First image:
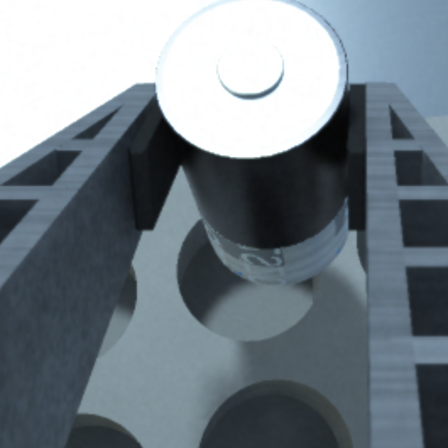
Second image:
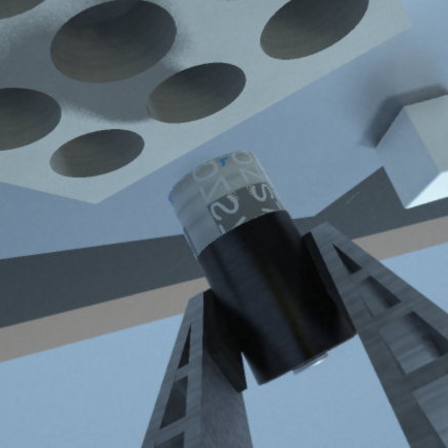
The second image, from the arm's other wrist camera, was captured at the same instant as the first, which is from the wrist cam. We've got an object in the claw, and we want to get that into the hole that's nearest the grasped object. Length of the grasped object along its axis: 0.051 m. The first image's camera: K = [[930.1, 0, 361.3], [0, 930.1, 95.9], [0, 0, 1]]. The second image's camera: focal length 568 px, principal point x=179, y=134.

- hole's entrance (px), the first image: x=249, y=268
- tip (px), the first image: x=279, y=216
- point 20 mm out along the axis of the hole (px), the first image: x=253, y=238
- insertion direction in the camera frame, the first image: [-0.14, 0.43, 0.89]
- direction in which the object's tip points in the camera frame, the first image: [0.00, 0.50, 0.86]
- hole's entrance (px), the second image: x=196, y=95
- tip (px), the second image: x=211, y=177
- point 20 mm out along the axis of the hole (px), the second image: x=219, y=157
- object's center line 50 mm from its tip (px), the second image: x=309, y=360
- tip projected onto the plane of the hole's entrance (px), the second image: x=186, y=106
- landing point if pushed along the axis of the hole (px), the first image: x=273, y=253
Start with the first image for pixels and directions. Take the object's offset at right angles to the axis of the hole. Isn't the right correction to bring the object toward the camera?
Yes
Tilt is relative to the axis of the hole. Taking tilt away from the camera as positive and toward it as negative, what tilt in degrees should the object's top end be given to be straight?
-3.5°
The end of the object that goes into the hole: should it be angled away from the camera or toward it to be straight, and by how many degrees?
Away from the camera, 3.5°
